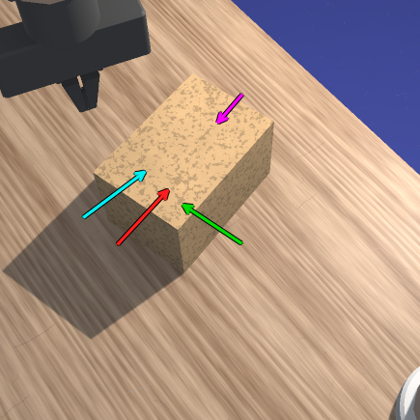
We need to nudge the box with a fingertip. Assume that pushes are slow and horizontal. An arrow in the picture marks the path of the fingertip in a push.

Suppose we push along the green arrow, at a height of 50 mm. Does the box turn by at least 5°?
Yes.

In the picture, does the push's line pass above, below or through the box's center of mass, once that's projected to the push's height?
Below it

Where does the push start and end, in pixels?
From (240, 243) to (183, 205)
